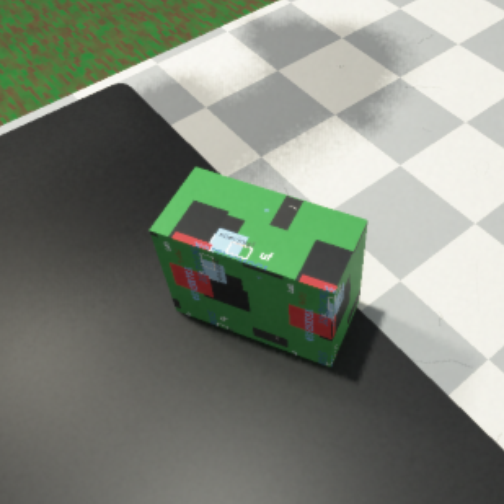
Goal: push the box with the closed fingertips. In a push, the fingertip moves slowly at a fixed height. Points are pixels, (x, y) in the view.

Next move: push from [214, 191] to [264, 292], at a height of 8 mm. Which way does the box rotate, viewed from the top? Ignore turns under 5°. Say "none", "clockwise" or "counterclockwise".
counterclockwise
